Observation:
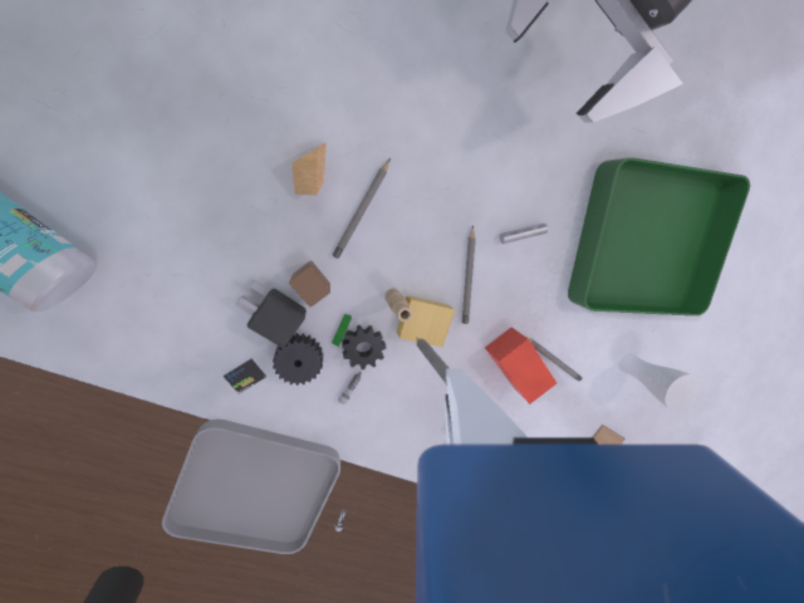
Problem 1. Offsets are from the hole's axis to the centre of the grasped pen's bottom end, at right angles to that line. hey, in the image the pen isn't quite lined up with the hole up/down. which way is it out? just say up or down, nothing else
down
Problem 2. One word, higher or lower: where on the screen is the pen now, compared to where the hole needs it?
lower
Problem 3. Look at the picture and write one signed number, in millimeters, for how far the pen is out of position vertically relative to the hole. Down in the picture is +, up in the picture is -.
+3.1 mm
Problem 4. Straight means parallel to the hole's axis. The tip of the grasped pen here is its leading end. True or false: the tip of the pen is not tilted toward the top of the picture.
True
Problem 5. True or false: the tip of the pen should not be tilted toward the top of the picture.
False
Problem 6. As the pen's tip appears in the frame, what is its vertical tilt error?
Tip tilted down
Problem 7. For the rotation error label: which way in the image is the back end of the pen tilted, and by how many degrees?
Right, 2°
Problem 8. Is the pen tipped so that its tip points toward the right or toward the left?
Its tip points toward the left.
